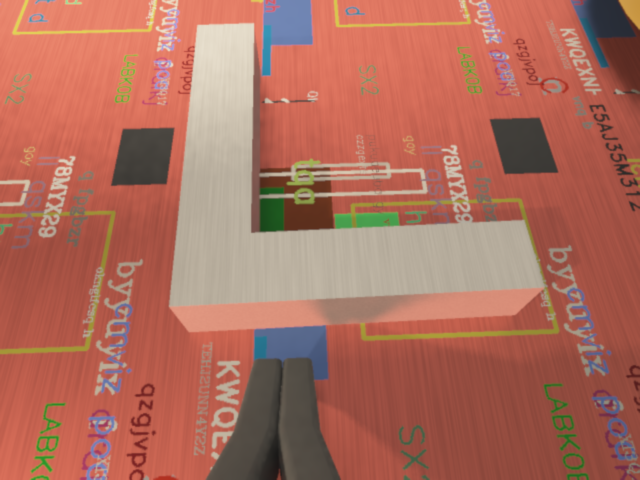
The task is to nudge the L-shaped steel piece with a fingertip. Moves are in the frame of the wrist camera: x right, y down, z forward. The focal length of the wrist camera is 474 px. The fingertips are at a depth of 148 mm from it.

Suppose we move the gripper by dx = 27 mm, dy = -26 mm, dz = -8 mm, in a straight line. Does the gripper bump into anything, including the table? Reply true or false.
false
